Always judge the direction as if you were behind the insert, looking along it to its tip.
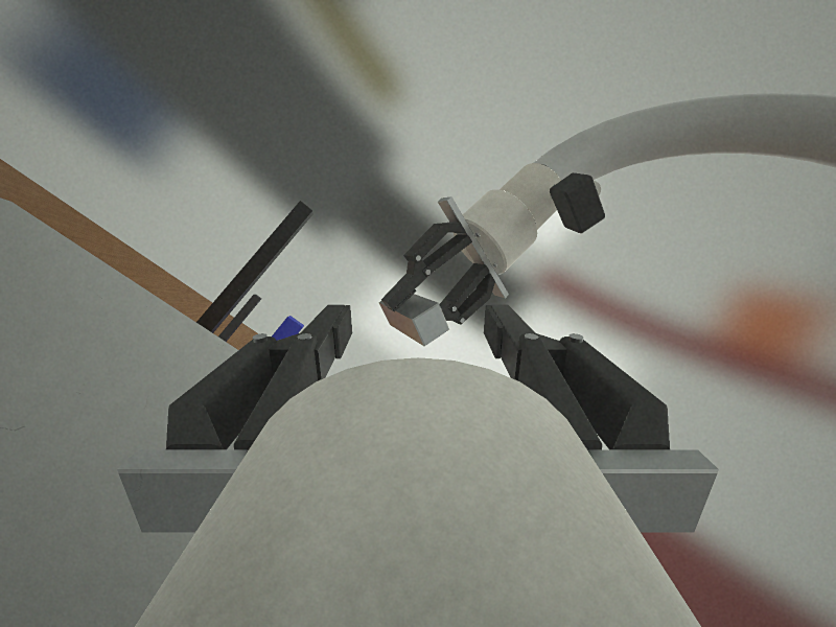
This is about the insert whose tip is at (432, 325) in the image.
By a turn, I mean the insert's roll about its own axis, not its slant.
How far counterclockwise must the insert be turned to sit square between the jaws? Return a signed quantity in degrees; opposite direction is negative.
-13
